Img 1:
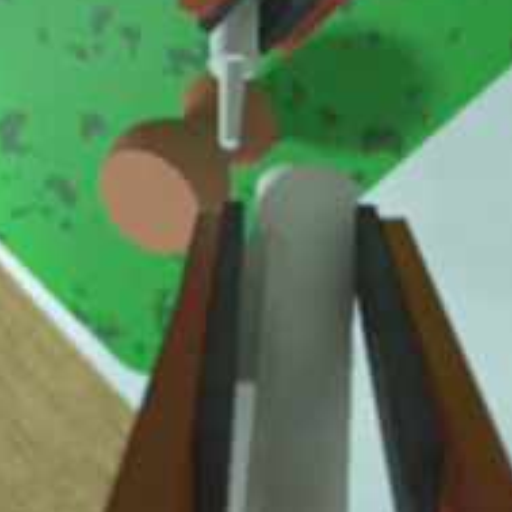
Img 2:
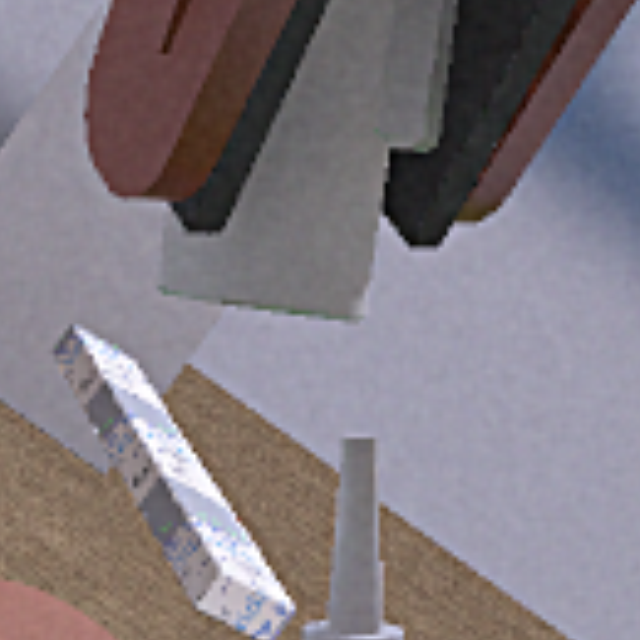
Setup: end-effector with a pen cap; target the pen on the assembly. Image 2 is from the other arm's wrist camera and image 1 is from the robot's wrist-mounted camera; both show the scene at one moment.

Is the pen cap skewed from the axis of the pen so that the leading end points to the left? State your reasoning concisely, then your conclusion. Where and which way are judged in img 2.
Leading end at (259, 307)
10 mm back along its center line: (286, 120)
If it were straight, that would be at (265, 118)
The difference has a component of 22.1 px to the right
At about 18.92 px/mm, that's 22.1 / 18.92 = 1.2 mm
Its back end leans asin(1.2 / 10) = 7° that way, so its leading end points to the left
So: yes
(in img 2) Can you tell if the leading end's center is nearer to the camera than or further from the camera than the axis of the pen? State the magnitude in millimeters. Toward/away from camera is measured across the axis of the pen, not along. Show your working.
Img 2: leading end at (259, 307), pen at (360, 437)
Img 1: leading end at (307, 189), pen at (229, 143)
Let g be the gap along the axis, d the offset away from img 2's camera, and s the offset to the right in img 2
s ≈ -5.8 mm
In img 2 it looks 6.7 mm out along the axis: 1.0 g + 0.07 d = 6.7
In img 1 it looks 9.0 mm across the axis (right is positive): -0.55 d - 0.83 s = 9.0
Solving: g = 7.2 mm, d = -7.6 mm
So: nearer, 7.6 mm
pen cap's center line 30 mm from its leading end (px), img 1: (286, 477)
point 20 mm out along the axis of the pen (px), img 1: (221, 308)
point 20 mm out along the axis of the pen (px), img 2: (371, 90)
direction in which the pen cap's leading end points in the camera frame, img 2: [-0.15, 0.99, 0.05]
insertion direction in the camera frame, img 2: [-0.03, 1.00, 0.03]
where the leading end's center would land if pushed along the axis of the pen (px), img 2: (255, 444)
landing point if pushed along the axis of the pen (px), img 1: (306, 133)
